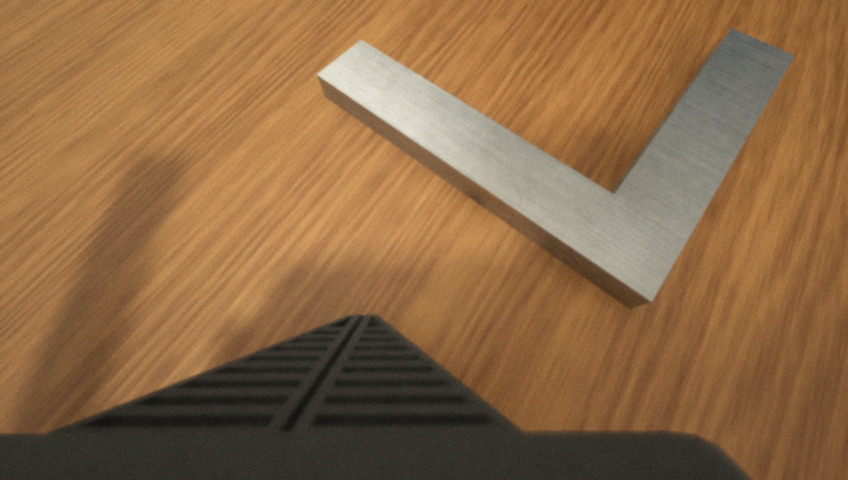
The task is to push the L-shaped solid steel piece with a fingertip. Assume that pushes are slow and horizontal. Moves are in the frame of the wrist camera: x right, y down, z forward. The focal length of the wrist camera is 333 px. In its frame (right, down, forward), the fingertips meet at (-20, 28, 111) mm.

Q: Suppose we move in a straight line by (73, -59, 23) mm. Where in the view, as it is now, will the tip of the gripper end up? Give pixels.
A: (556, 162)

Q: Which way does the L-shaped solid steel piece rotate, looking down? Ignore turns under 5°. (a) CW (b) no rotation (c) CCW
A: b

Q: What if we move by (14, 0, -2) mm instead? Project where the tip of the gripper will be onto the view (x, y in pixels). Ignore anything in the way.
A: (404, 326)

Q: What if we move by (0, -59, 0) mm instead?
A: (363, 146)

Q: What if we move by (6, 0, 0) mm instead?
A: (380, 324)

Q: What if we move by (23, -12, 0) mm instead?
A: (433, 287)

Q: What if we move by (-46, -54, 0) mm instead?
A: (225, 161)
